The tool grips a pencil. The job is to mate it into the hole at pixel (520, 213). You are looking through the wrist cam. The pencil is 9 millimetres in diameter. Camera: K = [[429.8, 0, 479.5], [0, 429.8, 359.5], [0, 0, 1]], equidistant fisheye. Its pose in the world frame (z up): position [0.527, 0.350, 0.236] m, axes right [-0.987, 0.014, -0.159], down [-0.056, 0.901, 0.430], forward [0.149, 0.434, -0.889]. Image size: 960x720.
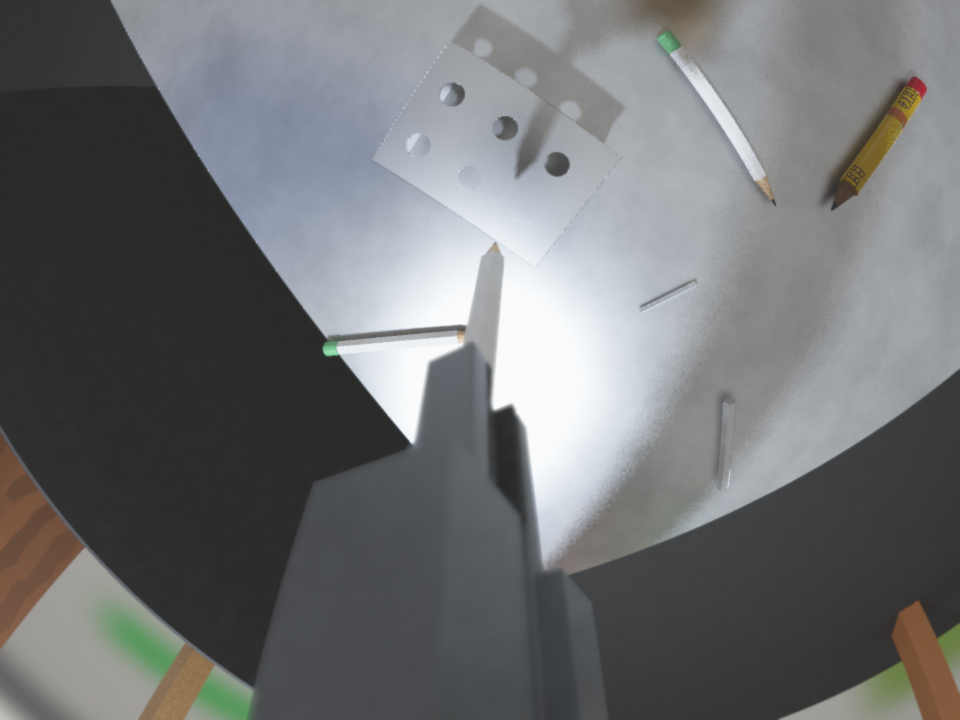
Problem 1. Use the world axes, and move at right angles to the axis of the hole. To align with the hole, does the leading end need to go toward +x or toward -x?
-x
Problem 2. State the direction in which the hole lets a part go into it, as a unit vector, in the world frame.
[0.06, -0.04, -1.00]
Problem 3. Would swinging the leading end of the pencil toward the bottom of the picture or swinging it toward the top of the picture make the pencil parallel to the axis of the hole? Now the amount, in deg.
8° down
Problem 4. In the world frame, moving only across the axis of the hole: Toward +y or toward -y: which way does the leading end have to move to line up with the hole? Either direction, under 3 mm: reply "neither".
-y
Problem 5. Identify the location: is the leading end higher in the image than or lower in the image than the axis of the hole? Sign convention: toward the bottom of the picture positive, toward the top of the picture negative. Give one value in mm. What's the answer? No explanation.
6.7
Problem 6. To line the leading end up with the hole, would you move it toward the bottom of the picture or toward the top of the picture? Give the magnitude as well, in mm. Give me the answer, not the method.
6.7 mm up
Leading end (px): [495, 242]
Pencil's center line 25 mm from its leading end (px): [491, 269]
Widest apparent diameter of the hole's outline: 25 px
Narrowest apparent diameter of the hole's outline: 24 px
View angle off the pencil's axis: 20°
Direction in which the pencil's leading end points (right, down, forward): [0.08, -0.58, 0.81]
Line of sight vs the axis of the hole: 9°
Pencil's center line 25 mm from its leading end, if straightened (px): [490, 259]
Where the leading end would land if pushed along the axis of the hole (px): [500, 227]
